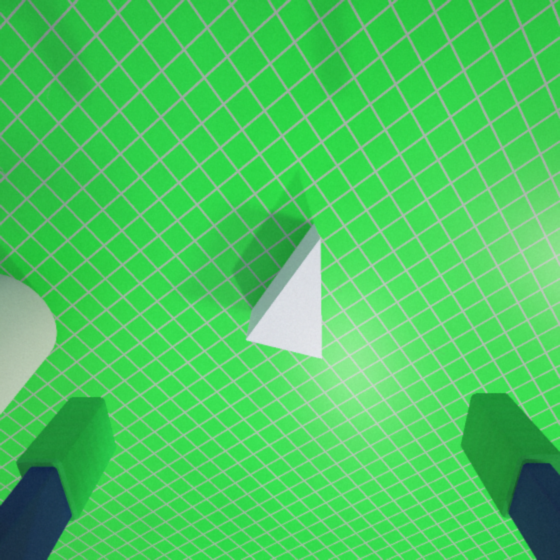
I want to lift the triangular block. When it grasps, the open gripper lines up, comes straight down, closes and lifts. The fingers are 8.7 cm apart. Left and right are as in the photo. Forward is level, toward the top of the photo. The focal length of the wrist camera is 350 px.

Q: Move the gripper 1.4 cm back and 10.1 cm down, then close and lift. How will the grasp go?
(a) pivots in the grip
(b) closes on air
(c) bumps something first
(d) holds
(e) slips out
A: d

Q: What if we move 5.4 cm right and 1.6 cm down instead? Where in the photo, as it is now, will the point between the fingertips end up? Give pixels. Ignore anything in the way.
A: (472, 381)

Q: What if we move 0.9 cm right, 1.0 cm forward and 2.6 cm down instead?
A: (314, 335)
